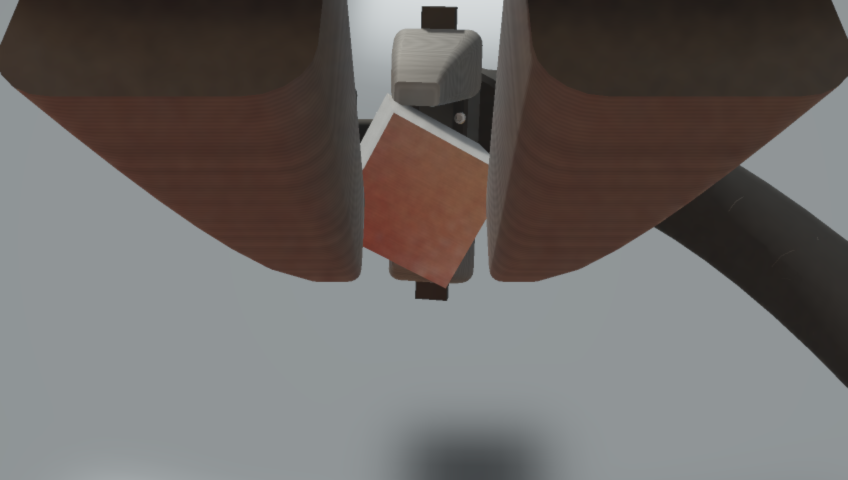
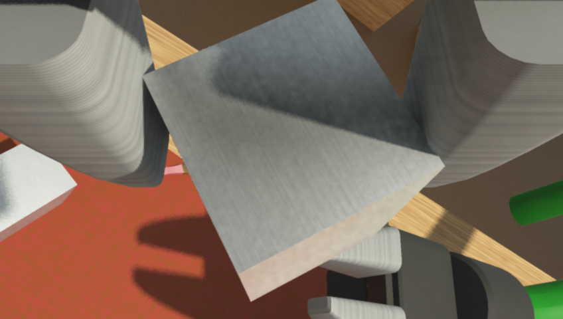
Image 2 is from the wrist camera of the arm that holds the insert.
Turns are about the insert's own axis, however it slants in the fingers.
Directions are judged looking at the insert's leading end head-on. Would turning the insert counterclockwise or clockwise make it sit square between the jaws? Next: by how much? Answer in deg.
counterclockwise, 28°
